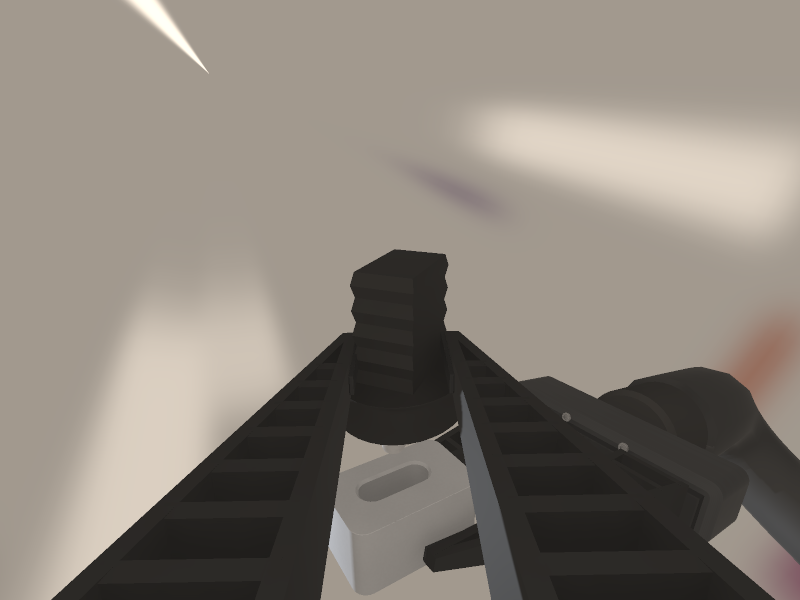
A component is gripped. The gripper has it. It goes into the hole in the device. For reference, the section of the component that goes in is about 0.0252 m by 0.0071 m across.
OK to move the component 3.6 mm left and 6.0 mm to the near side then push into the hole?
No. That move goes the wrong way. Roll the component 36° clockwise, as seen from its back end. Shift the component 3.6 mm left and 6.0 mm to the far side. Then guide it straight in.
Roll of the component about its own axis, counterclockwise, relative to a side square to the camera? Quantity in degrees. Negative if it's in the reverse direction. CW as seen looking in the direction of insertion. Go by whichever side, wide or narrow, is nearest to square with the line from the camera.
-23
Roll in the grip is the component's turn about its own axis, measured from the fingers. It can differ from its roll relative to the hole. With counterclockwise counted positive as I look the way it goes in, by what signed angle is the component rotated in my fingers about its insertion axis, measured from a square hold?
-23°
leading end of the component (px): (403,432)
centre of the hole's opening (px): (394,479)
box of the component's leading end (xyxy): [383, 413, 421, 454]
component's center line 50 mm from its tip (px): (402,295)
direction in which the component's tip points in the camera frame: [0.01, 0.94, 0.34]
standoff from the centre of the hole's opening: 24.5 mm
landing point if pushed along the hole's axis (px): (404,491)
